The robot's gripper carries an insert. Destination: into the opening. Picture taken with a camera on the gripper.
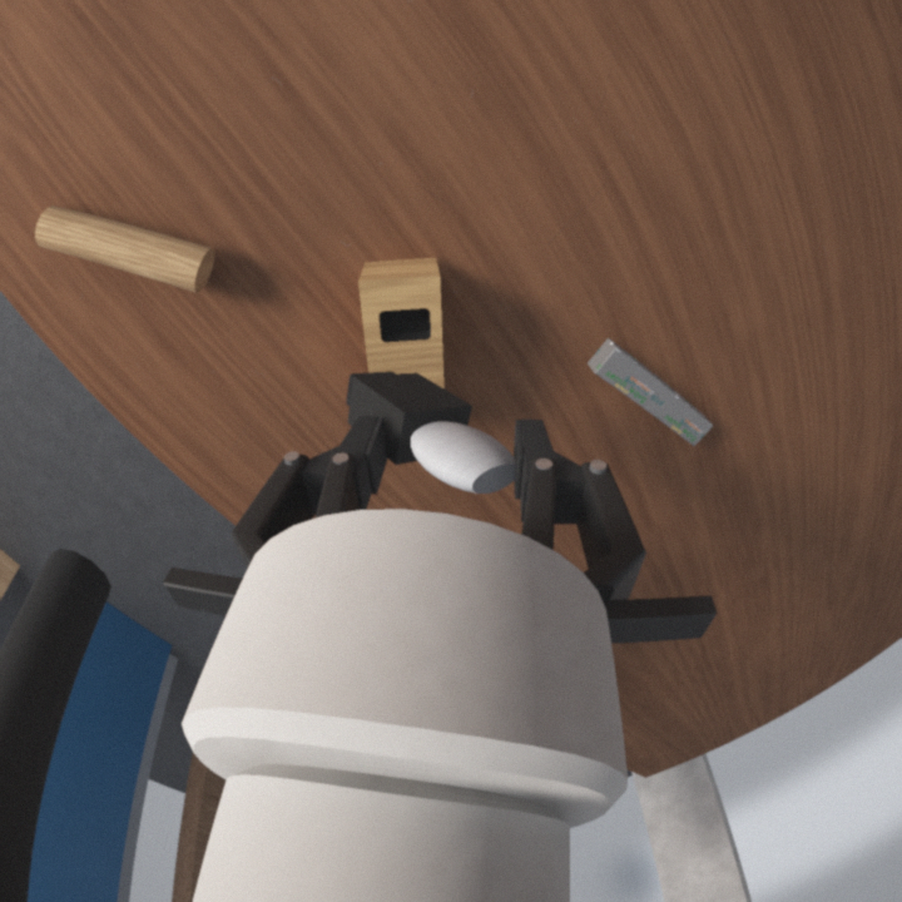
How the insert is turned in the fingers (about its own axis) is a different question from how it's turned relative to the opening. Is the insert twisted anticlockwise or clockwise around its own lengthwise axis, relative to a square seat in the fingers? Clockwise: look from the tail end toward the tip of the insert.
Clockwise
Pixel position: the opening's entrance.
x=405, y=325
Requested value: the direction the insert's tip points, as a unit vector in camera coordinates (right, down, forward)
[-0.62, -0.45, 0.65]
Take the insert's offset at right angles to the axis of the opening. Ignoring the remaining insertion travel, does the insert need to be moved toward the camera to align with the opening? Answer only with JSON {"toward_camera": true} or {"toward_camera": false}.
{"toward_camera": true}
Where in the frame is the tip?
x=369, y=387
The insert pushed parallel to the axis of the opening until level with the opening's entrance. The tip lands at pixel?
x=374, y=351
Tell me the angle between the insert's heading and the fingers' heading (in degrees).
43°
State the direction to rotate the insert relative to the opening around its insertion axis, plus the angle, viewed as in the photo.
counterclockwise, 17°
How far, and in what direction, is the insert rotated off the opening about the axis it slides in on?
17 degrees clockwise
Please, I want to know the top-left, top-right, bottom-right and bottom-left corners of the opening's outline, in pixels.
x=378, y=311, x=429, y=307, x=431, y=339, x=381, y=342
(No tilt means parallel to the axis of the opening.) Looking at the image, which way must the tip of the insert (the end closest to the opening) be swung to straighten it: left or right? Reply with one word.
right
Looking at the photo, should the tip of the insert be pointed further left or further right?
It should be pointed further right.
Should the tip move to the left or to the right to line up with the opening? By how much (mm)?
Right, 13.0 mm
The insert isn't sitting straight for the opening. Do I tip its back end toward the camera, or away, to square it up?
Away
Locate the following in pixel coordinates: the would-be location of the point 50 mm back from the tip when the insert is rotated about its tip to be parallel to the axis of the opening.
x=359, y=462
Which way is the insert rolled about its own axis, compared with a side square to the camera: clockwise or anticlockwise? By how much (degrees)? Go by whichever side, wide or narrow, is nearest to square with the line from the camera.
Anticlockwise, 33°
